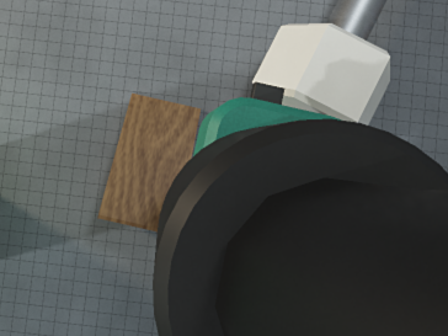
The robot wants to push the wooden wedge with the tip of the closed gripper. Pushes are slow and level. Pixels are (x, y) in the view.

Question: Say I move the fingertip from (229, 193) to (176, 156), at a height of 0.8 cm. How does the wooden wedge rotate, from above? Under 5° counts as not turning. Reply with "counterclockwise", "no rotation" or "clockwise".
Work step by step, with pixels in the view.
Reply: In the view, it goes mostly left.
The center of mass is at (148, 176).
The push's line passes above the center of mass.
Pushing left, above the center of mass, turns it counterclockwise.
Answer: counterclockwise
